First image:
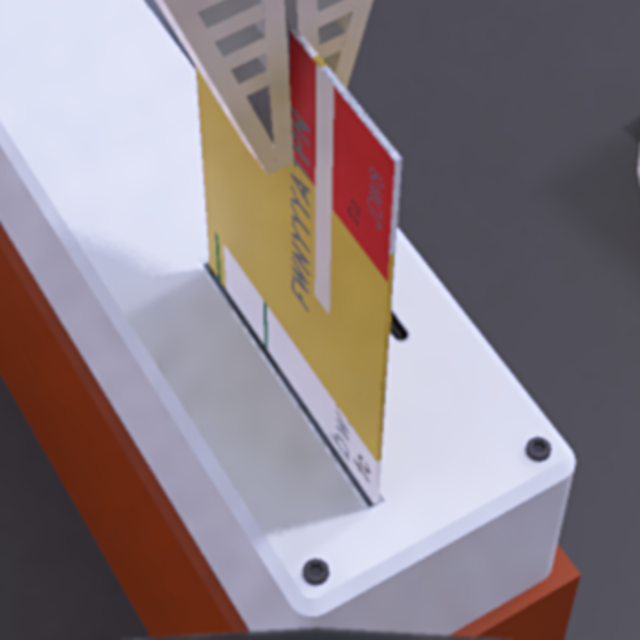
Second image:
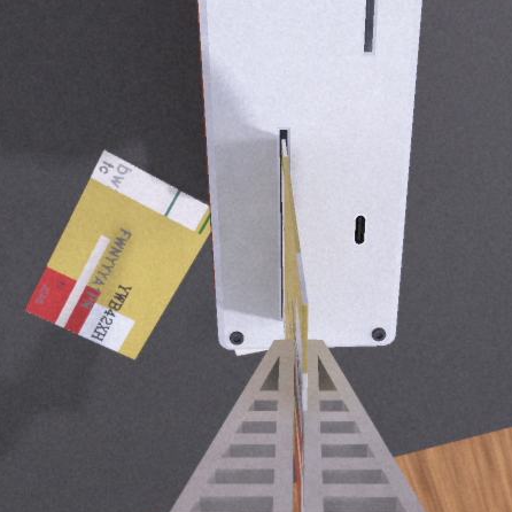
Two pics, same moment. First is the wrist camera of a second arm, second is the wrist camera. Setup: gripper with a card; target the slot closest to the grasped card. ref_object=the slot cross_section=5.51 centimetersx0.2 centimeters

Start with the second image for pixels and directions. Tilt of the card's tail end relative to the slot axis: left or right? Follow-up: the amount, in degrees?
0 deg

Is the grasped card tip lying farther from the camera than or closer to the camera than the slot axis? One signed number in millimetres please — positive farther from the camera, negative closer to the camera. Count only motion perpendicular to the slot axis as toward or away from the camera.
1.3

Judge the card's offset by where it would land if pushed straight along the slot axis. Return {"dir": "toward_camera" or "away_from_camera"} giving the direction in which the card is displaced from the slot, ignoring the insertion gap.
{"dir": "away_from_camera"}

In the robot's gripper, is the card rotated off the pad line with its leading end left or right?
left

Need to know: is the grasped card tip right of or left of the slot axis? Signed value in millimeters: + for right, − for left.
-0.3
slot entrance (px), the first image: [286, 375]
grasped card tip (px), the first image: [289, 377]
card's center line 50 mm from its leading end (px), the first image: [287, 191]
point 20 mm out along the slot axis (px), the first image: [285, 307]
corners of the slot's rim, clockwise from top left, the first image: [202, 263], [213, 258], [378, 498], [367, 504]
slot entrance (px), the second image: [284, 231]
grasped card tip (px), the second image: [284, 237]
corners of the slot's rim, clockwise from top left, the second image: [279, 131], [287, 131], [288, 318], [281, 318]
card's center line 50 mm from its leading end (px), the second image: [293, 332]
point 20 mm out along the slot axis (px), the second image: [287, 263]
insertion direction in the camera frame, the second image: [-0.07, -0.54, 0.84]
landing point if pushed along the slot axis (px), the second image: [283, 235]
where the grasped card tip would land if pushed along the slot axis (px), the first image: [289, 381]
